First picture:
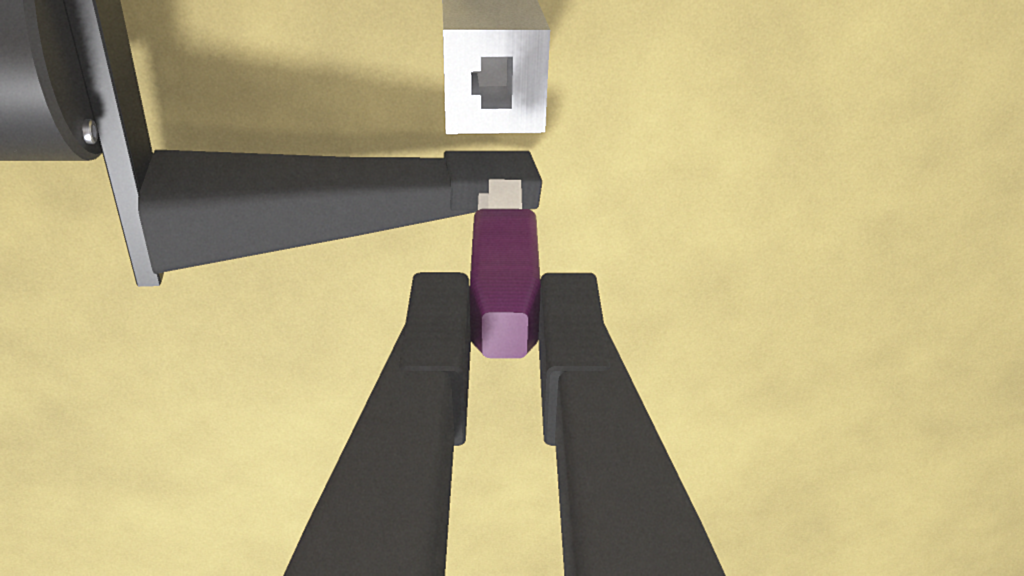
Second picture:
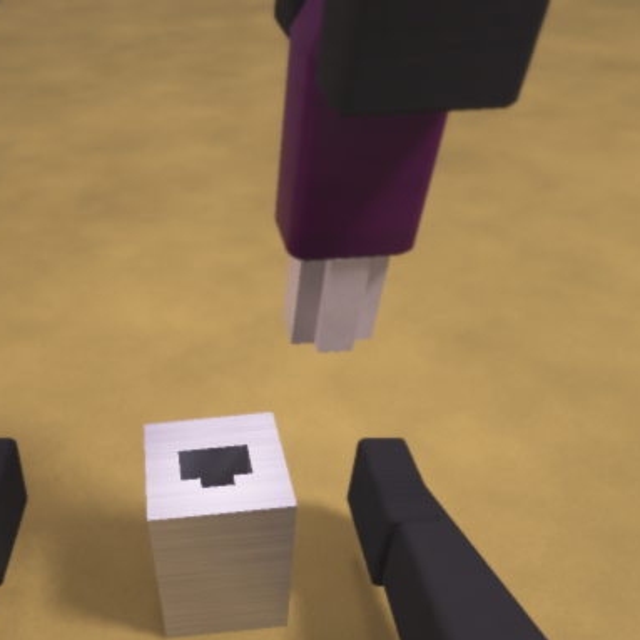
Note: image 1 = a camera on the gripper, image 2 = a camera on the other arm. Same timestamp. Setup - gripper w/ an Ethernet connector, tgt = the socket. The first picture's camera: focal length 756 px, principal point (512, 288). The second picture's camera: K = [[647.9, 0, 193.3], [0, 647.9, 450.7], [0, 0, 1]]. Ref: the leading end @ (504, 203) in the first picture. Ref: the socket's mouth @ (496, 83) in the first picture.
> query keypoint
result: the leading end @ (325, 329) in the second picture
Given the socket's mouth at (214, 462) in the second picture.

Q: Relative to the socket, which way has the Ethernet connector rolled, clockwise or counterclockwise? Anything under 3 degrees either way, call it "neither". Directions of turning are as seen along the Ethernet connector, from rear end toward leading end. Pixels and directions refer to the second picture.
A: neither
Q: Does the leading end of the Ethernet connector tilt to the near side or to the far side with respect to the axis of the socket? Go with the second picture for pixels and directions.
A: Far side
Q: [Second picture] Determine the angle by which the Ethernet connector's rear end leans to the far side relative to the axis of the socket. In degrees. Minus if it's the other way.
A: -4
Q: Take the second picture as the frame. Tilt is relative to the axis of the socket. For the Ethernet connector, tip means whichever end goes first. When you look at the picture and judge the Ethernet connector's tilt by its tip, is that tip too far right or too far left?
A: The tip is too far left.
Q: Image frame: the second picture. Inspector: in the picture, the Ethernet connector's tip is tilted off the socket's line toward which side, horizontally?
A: Left
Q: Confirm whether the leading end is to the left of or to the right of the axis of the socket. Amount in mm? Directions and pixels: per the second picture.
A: Right, 16.9 mm
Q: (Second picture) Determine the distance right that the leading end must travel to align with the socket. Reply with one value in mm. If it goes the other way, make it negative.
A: -16.9
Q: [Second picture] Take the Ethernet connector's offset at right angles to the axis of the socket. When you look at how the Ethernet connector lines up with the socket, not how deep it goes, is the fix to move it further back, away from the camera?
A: No
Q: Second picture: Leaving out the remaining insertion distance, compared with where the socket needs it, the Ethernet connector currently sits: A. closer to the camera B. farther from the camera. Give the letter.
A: B
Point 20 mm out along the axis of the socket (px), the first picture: (503, 117)
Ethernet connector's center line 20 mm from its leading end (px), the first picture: (504, 256)
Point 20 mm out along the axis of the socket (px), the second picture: (210, 367)
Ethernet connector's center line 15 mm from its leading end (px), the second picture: (341, 235)
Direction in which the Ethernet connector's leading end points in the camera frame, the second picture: [0.01, 0.67, 0.74]
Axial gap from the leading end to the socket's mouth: 24.8 mm
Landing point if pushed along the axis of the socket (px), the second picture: (313, 451)
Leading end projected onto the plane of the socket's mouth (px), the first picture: (496, 153)
